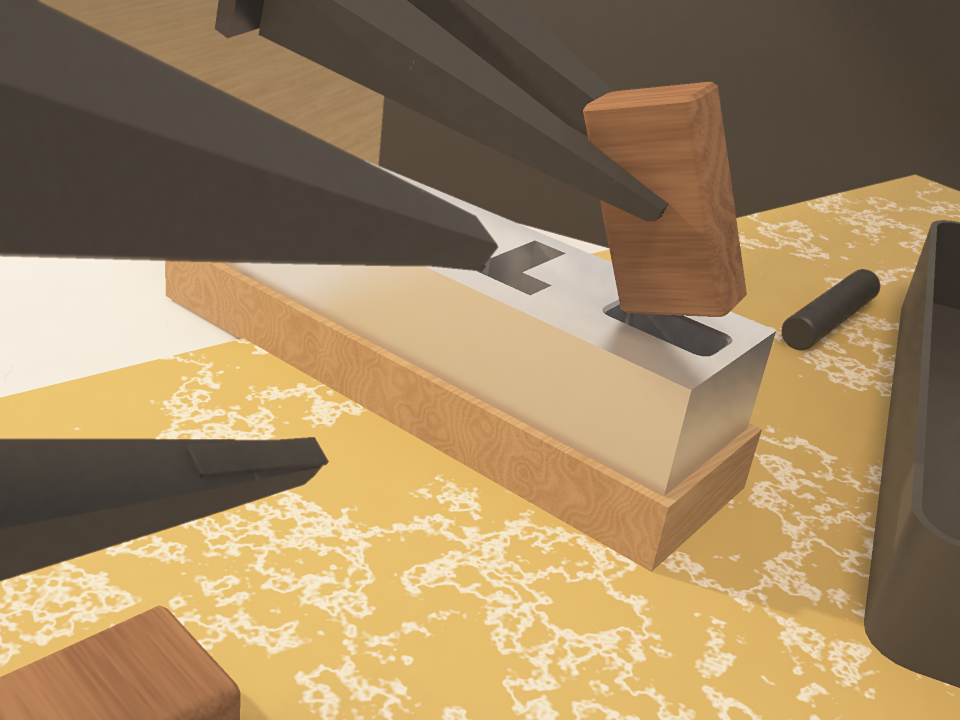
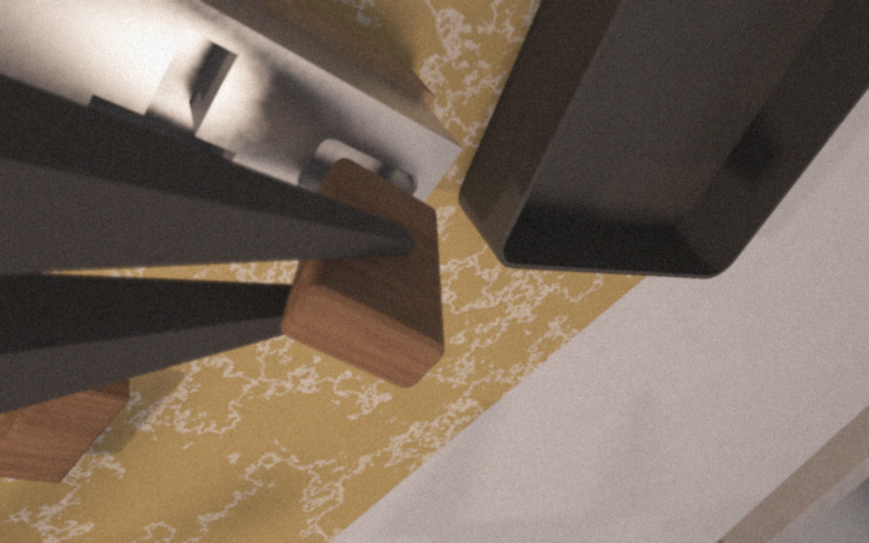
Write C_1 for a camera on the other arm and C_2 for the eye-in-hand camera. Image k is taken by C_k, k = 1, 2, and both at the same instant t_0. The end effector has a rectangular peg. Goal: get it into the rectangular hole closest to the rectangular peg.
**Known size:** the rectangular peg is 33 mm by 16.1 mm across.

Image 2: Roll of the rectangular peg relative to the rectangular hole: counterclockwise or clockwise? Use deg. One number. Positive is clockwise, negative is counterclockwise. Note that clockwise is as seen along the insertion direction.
-3
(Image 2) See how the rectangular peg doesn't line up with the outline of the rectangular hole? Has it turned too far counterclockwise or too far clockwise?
counterclockwise
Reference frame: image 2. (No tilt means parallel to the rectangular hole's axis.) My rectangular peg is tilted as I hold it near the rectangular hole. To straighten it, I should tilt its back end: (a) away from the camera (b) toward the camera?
a
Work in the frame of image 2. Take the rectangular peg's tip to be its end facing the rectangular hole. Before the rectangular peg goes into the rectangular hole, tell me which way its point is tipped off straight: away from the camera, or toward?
Away
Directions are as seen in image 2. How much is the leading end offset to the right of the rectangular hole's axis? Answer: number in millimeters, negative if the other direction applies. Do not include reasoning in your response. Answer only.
1.7
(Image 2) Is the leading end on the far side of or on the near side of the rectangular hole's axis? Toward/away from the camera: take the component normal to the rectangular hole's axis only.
far side
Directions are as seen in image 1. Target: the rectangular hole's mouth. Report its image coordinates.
(666, 324)
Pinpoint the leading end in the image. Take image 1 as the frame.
(683, 304)
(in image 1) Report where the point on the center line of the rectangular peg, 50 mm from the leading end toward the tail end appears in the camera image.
(653, 127)
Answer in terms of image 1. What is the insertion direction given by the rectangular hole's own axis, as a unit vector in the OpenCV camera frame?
[-0.12, 0.86, 0.49]
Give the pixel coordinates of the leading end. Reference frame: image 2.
(377, 202)
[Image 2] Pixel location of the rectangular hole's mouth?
(360, 183)
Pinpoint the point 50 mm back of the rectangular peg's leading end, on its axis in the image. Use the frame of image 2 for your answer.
(367, 316)
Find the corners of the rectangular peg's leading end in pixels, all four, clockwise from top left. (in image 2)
(343, 157), (435, 211), (409, 243), (319, 193)
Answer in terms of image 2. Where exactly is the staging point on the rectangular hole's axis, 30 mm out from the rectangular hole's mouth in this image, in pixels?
(393, 244)
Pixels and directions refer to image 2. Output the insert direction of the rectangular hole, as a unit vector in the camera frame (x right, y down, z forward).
[-0.37, -0.63, 0.68]
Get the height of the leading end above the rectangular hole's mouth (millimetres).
7.8 mm
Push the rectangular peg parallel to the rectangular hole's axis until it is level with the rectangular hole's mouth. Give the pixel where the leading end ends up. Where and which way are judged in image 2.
(369, 188)
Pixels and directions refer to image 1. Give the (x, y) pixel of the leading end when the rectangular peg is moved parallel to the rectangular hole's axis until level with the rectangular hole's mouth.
(677, 329)
